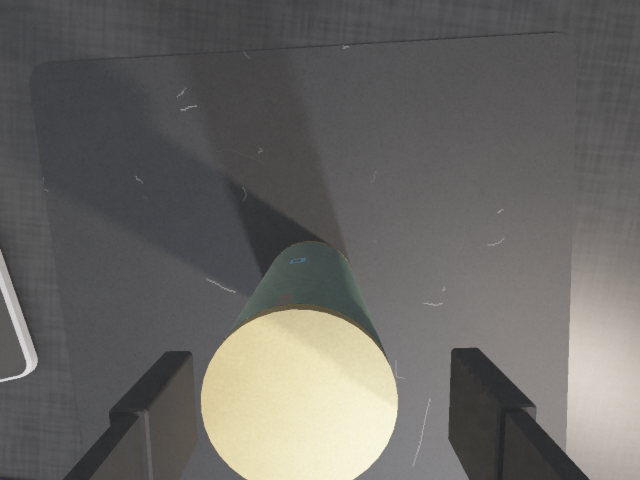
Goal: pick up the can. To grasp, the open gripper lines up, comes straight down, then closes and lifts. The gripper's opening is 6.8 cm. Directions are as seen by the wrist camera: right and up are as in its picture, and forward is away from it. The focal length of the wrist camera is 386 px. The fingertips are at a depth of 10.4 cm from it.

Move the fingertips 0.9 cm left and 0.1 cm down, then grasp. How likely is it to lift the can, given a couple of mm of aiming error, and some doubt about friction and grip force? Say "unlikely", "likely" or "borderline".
borderline
